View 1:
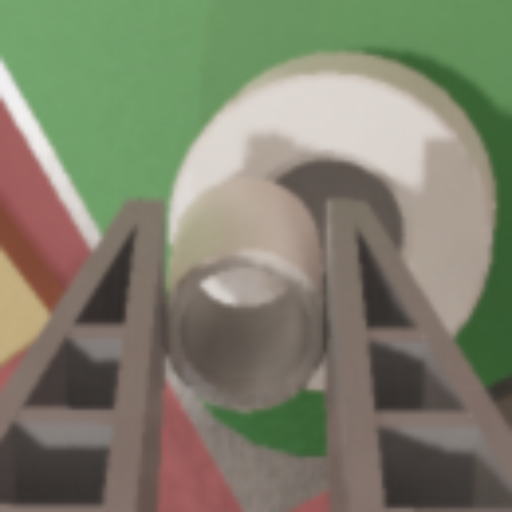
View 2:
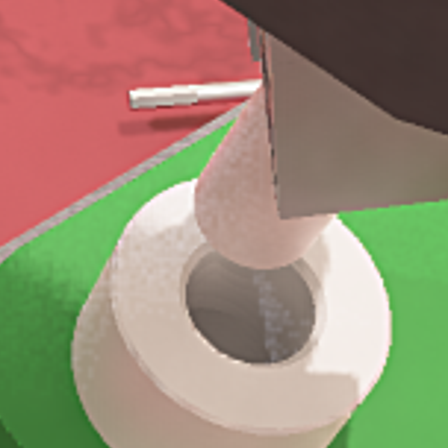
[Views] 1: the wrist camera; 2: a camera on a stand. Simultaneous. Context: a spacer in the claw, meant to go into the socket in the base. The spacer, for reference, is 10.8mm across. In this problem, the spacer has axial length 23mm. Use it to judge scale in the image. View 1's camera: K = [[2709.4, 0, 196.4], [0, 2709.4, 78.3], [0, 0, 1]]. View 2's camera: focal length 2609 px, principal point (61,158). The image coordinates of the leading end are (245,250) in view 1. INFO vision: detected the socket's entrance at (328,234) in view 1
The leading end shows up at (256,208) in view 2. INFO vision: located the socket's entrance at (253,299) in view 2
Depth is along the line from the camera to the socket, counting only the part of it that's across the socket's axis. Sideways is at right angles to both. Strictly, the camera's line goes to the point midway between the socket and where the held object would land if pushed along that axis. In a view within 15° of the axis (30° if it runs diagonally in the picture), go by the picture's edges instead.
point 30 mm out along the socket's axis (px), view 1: (290,322)
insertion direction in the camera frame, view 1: [0.13, -0.13, 0.98]
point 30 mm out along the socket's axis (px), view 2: (377,108)
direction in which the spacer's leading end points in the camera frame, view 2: [-0.22, 0.41, 0.88]
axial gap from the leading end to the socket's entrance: 5.3 mm
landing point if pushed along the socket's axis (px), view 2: (237,239)
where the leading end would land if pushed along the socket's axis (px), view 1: (253,236)
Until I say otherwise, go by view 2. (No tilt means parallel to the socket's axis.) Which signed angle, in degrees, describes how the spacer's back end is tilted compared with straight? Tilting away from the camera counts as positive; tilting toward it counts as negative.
-6°
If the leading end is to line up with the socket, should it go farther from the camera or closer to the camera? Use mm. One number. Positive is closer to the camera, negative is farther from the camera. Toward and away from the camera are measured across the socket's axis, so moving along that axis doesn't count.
4.2
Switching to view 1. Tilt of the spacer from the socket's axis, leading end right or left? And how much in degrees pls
left, 6°
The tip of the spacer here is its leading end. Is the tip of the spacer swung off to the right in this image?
No.
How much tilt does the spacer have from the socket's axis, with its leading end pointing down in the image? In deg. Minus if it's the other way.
-2
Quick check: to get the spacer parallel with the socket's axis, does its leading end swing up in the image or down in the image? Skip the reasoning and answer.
down
